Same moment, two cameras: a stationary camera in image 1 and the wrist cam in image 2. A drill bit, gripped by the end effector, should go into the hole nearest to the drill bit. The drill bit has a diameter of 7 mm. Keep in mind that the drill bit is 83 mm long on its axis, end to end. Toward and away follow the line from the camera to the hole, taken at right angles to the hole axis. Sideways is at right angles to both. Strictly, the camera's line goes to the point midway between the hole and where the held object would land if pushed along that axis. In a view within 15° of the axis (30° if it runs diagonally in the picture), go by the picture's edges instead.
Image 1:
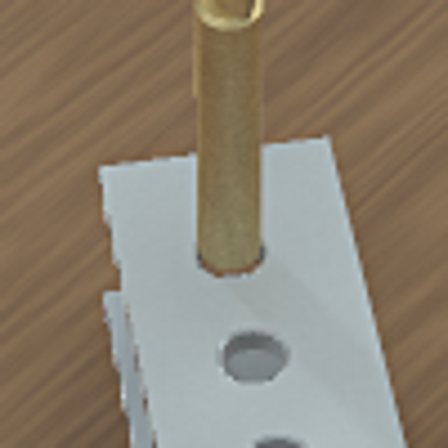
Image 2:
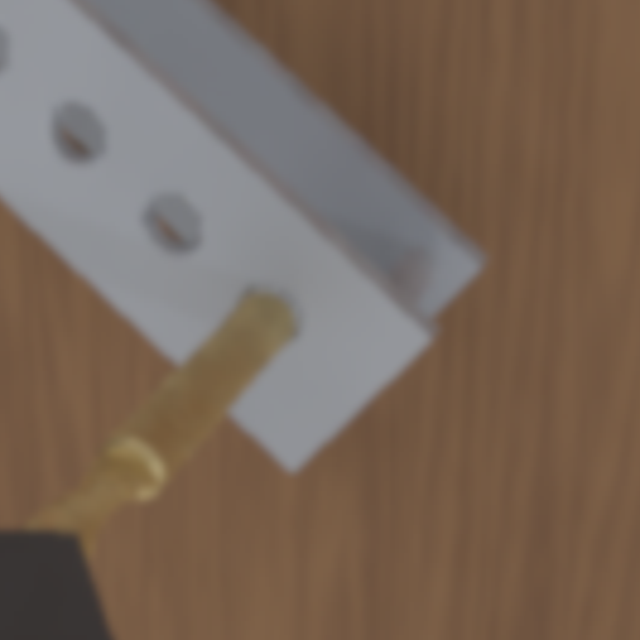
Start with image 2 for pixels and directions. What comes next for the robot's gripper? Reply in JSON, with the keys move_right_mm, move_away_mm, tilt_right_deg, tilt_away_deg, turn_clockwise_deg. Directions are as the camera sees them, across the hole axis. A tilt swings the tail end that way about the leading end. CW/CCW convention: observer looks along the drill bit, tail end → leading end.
{"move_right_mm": -0.1, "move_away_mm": 0.0, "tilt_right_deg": 0, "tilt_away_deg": 0, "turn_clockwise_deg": 0}
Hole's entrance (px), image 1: (230,251)
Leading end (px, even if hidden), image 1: (229,249)
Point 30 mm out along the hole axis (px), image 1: (229,54)
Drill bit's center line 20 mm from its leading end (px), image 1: (229,120)
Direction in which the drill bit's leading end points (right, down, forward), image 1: [0.02, 0.53, 0.85]
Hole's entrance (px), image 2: (268,315)
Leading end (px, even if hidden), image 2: (269,316)
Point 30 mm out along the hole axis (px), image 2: (158,435)
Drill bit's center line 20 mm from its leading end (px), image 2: (199,393)
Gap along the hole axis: 0 mm
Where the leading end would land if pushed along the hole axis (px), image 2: (269,316)
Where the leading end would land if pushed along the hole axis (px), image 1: (229,250)
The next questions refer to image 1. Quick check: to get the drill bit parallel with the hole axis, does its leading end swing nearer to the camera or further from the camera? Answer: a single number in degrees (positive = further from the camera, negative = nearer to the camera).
0
